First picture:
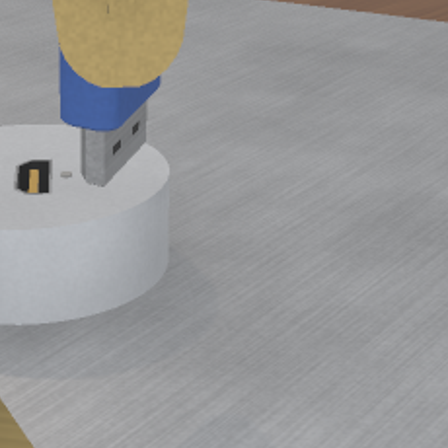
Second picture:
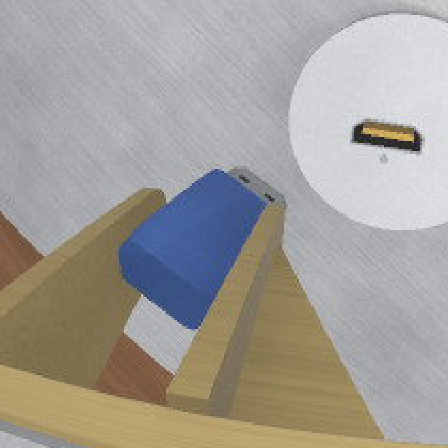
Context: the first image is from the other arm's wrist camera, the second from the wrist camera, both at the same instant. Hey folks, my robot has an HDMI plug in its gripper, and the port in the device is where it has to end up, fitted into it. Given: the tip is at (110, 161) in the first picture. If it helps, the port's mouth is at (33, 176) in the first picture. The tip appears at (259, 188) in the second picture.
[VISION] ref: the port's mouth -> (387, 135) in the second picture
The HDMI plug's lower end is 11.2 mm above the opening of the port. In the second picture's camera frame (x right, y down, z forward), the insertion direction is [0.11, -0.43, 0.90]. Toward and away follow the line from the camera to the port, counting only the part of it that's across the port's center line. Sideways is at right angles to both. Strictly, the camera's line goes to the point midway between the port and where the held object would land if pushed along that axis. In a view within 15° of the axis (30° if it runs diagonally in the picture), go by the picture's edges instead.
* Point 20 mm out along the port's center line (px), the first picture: (28, 56)
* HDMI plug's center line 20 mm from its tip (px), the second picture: (215, 231)
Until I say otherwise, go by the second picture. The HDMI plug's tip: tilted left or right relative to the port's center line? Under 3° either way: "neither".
Right
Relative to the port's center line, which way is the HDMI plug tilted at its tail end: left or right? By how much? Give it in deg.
Left, 8°
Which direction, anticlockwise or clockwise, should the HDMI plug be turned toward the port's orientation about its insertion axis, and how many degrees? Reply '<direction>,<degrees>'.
anticlockwise,27
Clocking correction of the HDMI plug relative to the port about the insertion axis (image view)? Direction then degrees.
CCW 27 deg
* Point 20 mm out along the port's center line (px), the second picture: (384, 167)
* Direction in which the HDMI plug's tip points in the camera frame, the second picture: [0.25, -0.41, 0.88]
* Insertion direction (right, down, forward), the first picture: [0.06, 0.90, 0.44]
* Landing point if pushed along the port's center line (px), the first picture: (111, 235)
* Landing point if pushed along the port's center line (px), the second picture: (272, 169)
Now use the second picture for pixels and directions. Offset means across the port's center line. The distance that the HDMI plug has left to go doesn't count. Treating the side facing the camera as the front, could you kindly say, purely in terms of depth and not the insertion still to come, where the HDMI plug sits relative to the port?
Behind it
